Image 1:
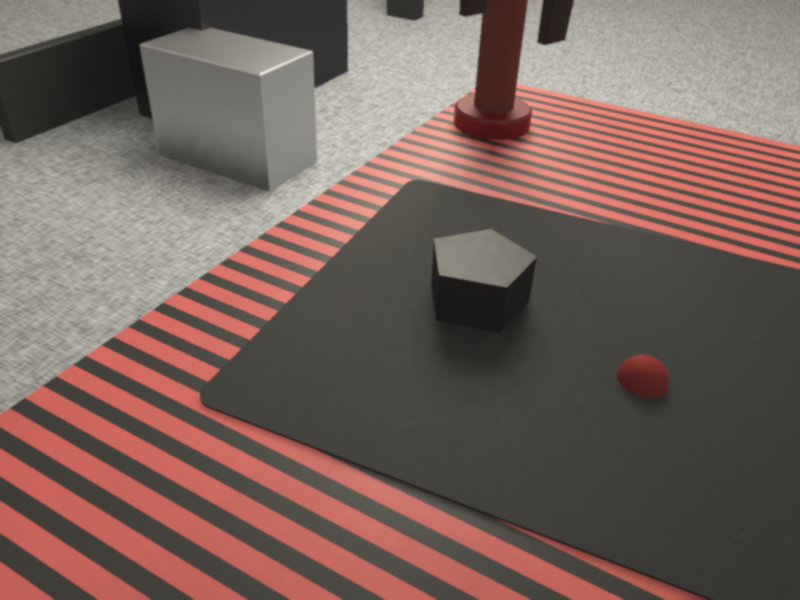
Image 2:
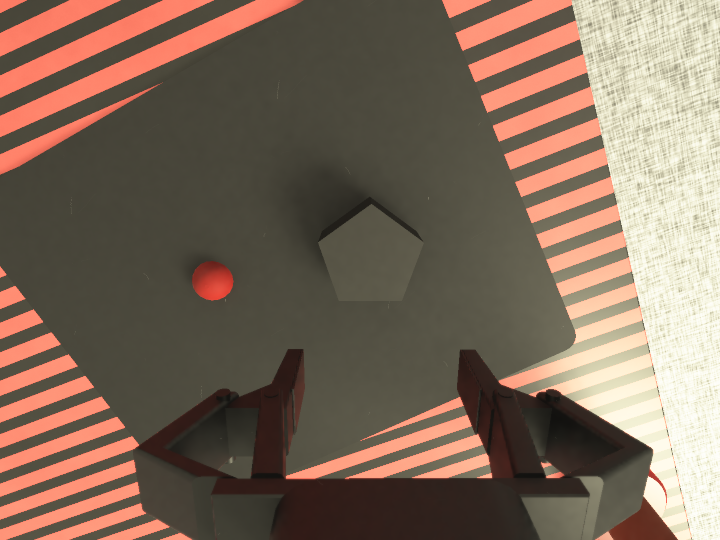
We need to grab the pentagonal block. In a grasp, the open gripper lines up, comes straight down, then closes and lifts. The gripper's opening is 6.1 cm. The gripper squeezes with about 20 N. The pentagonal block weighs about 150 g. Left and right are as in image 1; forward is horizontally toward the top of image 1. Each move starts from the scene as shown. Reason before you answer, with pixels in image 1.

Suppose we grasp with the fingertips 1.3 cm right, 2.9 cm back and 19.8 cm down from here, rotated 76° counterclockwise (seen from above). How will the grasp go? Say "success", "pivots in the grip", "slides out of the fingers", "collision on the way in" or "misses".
Open fingertips: (462, 324) and (534, 305)
Their height above the table: 1.0 cm
Way in: clear.
The fingers overlap it by 3.1 cm from their tips.
They meet a corner or a slope.
That's too steep for friction to hold.
Answer: slides out of the fingers

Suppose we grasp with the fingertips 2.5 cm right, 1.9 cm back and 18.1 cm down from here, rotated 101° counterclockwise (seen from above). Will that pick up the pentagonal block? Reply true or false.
Open fingertips: (493, 307) and (539, 271)
Their height above the table: 2.7 cm
Way in: clear.
The fingers overlap it by 1.4 cm from their tips.
Width at the pads: 5.4 cm
Once gripped, the pads press on it about 20° from head-on.
Weight: about 150 g
Center of mass: (478, 279), 3.1 cm horizontally from the middle of where it's gripped
The pads can hold that.
Answer: true
